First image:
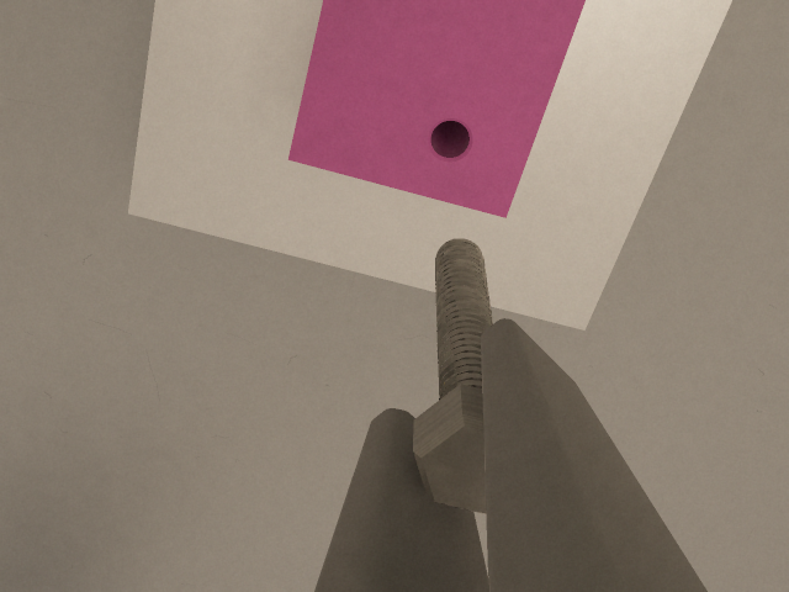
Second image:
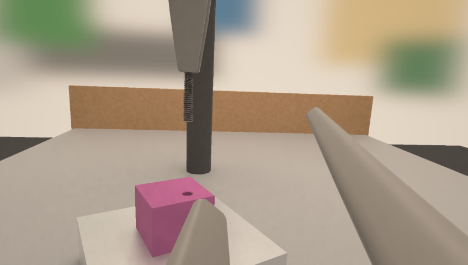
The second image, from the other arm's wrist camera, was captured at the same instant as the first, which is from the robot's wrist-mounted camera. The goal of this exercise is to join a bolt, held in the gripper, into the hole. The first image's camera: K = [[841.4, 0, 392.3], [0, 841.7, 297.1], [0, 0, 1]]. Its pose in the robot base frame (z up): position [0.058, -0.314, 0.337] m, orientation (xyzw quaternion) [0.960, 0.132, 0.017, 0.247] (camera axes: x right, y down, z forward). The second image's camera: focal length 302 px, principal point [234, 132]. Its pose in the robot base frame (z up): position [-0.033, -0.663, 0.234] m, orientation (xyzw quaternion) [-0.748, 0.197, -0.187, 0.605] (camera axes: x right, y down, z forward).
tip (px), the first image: [459, 259]
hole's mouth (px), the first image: [450, 140]
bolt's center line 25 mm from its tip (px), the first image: [464, 321]
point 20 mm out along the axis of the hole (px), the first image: [452, 164]
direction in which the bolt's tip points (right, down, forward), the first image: [0.03, -0.48, 0.88]
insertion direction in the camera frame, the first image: [0.03, -0.48, 0.88]
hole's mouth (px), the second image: [187, 193]
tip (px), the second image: [187, 121]
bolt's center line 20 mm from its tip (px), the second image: [188, 101]
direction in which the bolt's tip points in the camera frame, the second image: [-0.04, 0.98, 0.20]
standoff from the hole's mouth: 77.2 mm
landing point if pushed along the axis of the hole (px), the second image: [187, 193]
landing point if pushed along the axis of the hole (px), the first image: [448, 139]
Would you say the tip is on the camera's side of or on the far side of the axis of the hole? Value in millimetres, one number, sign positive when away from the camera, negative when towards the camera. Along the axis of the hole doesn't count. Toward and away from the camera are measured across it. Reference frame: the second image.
-0.1
